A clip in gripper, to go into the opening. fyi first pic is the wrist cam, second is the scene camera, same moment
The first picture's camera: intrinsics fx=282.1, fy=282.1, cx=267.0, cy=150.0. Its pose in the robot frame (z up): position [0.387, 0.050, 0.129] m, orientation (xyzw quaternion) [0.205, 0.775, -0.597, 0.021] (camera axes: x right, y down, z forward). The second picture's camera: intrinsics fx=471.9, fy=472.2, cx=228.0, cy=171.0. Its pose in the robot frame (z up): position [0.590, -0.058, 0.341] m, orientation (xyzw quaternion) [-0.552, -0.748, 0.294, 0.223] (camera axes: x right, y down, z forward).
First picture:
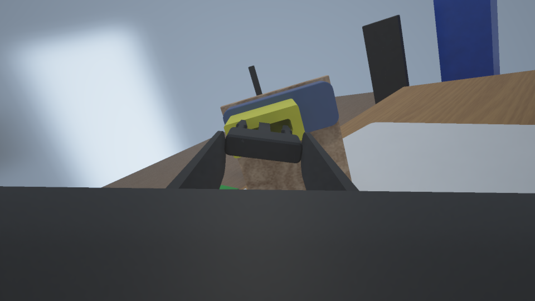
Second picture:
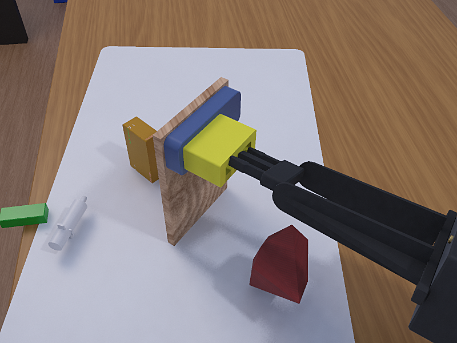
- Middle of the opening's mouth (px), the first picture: (265, 132)
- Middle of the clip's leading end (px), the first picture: (263, 128)
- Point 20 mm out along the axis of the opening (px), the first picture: (265, 140)
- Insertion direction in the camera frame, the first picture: [-0.01, -0.30, 0.96]
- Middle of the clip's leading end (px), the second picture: (239, 155)
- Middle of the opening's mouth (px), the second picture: (238, 158)
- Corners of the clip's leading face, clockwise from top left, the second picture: (230, 156), (250, 146), (247, 155), (228, 165)
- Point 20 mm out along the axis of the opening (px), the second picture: (261, 169)
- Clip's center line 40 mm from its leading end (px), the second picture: (286, 178)
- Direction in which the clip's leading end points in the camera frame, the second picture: [-0.83, -0.41, 0.38]
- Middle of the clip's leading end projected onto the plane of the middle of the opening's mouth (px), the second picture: (238, 155)
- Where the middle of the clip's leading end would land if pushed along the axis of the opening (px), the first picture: (263, 128)
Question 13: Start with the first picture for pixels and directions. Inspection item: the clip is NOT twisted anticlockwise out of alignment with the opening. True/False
True
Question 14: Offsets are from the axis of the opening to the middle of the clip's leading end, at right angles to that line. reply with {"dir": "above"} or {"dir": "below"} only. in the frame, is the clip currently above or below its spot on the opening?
{"dir": "above"}
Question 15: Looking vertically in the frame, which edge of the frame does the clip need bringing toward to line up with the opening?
The bottom edge
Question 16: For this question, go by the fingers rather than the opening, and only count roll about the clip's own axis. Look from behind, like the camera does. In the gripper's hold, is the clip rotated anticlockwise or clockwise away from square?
It's rotated clockwise by 6.5 degrees.
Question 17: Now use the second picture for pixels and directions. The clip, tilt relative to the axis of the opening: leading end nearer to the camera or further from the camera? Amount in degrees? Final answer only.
0.0°
